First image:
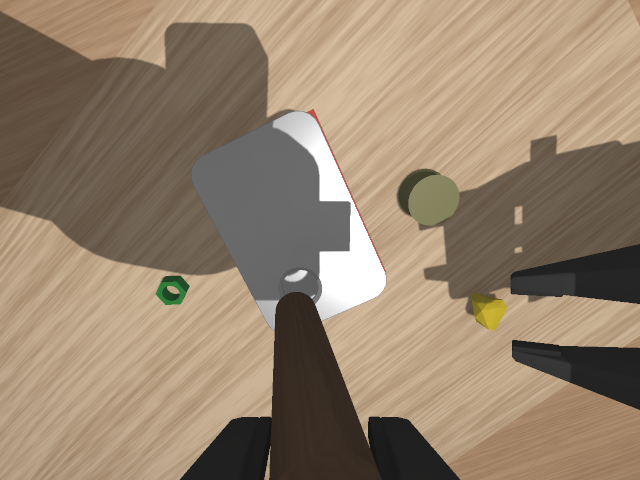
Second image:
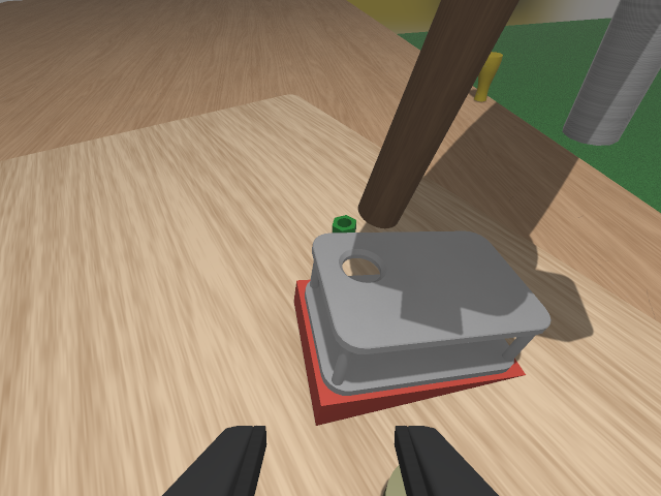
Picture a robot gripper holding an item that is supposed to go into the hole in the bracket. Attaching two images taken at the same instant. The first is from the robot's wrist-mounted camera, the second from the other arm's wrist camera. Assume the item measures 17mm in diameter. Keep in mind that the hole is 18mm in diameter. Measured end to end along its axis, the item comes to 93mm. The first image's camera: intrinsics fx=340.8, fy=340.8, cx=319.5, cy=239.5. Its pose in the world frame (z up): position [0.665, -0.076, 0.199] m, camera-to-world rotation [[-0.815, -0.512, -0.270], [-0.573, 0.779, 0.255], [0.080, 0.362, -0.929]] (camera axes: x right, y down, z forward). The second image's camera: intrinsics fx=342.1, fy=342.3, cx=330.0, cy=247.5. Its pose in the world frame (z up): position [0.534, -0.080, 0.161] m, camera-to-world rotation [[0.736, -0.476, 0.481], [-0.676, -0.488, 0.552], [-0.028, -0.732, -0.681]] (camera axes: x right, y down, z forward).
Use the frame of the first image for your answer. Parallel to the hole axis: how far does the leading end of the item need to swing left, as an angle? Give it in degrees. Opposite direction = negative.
-6
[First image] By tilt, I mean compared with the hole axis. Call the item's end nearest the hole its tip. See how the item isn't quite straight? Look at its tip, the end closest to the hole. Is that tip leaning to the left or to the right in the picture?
Left
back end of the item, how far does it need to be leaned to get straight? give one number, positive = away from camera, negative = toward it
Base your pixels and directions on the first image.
+7°
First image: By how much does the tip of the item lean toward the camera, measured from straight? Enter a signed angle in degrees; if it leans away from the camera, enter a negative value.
-7°
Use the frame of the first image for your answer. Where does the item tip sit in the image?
(296, 312)
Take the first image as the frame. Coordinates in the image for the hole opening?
(300, 288)
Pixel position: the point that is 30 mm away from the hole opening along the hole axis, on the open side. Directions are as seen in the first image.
(296, 313)
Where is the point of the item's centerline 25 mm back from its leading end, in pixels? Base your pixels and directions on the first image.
(299, 333)
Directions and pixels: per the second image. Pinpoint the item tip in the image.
(378, 212)
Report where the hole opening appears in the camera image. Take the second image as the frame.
(362, 264)
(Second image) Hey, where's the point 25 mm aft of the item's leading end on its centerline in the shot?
(403, 160)
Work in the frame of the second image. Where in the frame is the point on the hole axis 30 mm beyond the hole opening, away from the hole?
(379, 210)
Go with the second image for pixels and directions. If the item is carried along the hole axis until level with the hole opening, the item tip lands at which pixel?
(362, 264)
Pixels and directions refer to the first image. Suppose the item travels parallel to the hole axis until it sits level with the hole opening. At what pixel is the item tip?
(300, 288)
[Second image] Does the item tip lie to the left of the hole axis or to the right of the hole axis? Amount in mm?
0.0 mm
